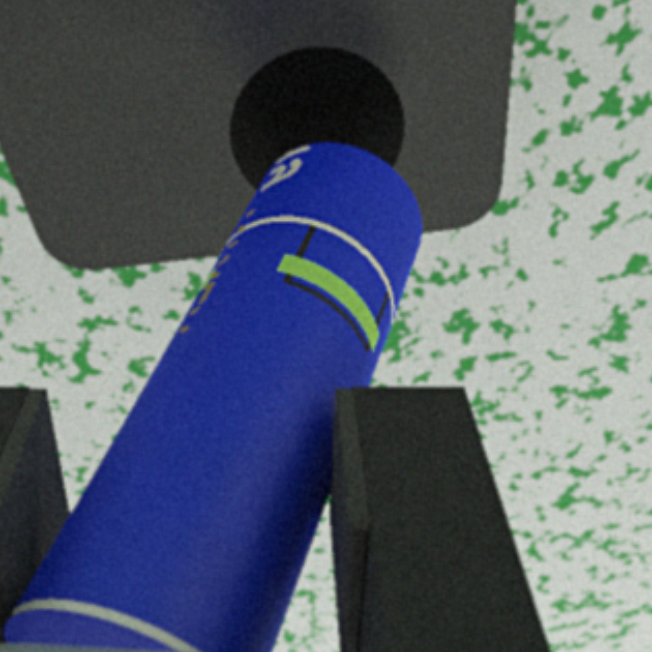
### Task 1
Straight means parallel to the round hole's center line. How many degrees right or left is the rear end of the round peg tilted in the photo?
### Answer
18.1° left.
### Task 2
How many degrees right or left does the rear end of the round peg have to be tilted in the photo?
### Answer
18.1° right.
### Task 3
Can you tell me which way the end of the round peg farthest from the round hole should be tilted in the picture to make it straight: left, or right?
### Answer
Right
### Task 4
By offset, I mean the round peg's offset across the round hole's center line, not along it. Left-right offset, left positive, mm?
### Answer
-2.4 mm
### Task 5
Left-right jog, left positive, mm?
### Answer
2.4 mm
